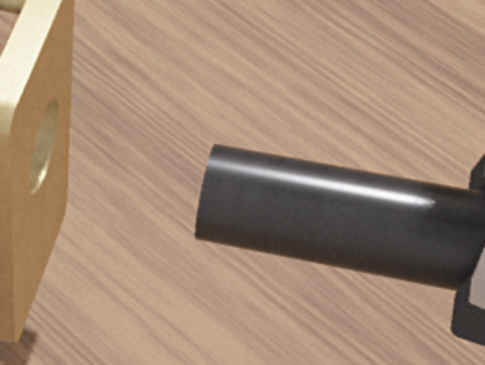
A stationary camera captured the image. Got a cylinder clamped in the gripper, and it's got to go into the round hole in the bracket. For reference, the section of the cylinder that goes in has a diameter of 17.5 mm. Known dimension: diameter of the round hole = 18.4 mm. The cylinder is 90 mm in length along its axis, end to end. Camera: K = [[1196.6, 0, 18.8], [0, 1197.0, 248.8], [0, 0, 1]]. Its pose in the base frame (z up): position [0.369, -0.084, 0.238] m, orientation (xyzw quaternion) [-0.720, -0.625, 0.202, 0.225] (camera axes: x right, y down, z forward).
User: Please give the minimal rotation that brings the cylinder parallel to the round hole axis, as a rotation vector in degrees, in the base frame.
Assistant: [-3, 2, -1]

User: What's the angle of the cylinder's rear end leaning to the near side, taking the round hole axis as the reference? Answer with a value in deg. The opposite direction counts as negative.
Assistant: 3

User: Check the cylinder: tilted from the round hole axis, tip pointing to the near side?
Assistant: no

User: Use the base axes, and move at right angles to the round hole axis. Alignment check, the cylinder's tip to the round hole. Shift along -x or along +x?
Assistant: -x

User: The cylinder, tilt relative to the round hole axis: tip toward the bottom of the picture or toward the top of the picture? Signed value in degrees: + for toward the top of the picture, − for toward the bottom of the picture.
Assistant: -3

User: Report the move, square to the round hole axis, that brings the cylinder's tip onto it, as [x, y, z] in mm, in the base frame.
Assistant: [-1.9, 0.9, -0.5]
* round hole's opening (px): [44, 145]
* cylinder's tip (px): [205, 191]
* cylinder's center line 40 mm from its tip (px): [435, 235]
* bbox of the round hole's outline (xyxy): [29, 97, 58, 193]
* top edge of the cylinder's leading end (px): [215, 143]
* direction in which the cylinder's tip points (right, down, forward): [-0.95, -0.20, 0.23]
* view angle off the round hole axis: 79°
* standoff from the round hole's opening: 30.9 mm
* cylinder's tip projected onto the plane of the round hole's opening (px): [40, 152]
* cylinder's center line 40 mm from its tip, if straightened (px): [431, 246]
